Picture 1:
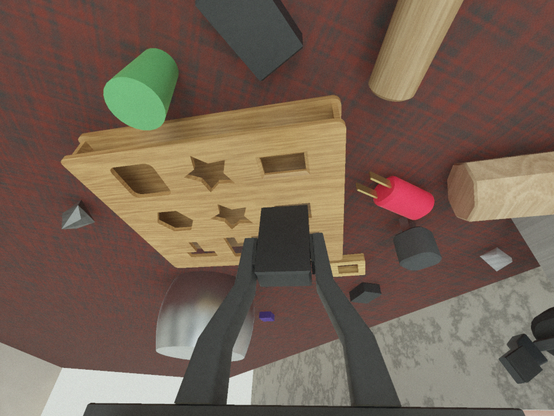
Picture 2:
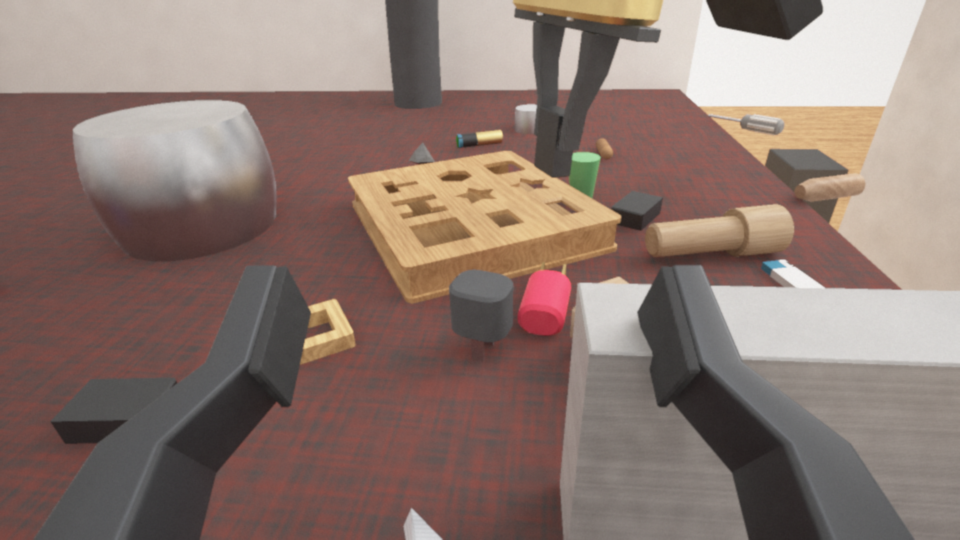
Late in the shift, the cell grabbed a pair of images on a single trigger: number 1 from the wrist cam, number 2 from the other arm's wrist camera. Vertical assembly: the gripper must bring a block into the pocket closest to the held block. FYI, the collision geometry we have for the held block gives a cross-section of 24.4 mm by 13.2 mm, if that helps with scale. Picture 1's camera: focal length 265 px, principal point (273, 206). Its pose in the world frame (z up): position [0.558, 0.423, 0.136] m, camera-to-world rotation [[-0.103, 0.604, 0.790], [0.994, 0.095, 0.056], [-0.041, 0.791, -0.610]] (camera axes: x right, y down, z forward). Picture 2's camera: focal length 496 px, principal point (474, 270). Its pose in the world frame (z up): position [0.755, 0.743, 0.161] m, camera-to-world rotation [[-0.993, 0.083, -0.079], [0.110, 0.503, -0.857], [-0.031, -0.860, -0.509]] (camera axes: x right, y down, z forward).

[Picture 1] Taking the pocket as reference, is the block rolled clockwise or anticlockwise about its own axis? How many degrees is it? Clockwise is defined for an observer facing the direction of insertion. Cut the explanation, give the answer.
Clockwise, 2 degrees
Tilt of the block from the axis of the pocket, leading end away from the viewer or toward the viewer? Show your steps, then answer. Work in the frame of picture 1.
Leading end at (285, 213)
30 mm back along its center line: (284, 261)
If it were straight, that would be at (284, 264)
The difference has a component of 2.1 px toward the viewer
At about 0.94 px/mm, that's 2.1 / 0.94 = 2.2 mm
Its back end leans asin(2.2 / 30) = 4° that way, so its leading end points away from the viewer
=> Away
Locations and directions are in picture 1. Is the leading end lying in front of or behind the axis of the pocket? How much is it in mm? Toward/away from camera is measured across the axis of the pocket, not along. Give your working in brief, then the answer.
Picture 1: leading end at (285, 213), pocket at (283, 166)
Picture 2: leading end at (551, 171), pocket at (562, 205)
Let g be the gap along the axis, d the offset away from picture 1's camera, and s the offset to the right in picture 1
s ≈ 1.8 mm
In picture 1 it looks 25.1 mm out along the axis: 0.69 g + 0.72 d - 0.01 s = 25.1
In picture 2 it looks 21.6 mm out along the axis: 0.92 g - 0.16 d - 0.36 s = 21.6
Solving: g = 25.9 mm, d = 10.0 mm
=> Behind, 10.0 mm
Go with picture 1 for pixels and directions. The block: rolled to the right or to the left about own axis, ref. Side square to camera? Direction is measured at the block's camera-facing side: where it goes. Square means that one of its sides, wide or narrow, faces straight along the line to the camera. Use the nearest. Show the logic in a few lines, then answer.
Across its leading end, its midline runs from (265, 214) to (306, 211)
Square to the camera, that would run from (265, 212) to (306, 213)
So it's rolled about 8° to the left
=> Left
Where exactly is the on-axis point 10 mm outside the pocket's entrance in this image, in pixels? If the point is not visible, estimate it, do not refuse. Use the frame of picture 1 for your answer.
(283, 179)
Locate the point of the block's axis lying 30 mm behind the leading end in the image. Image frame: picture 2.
(556, 125)
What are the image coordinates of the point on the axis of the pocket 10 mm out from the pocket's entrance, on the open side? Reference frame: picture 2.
(563, 192)
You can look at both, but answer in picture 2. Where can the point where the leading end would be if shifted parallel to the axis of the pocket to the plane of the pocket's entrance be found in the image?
(549, 208)
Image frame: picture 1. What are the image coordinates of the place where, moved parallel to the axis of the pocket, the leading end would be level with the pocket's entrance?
(286, 178)
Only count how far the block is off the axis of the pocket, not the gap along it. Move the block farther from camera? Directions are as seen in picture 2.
Yes
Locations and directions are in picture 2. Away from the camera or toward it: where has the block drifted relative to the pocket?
Toward it
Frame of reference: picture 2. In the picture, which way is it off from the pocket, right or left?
left
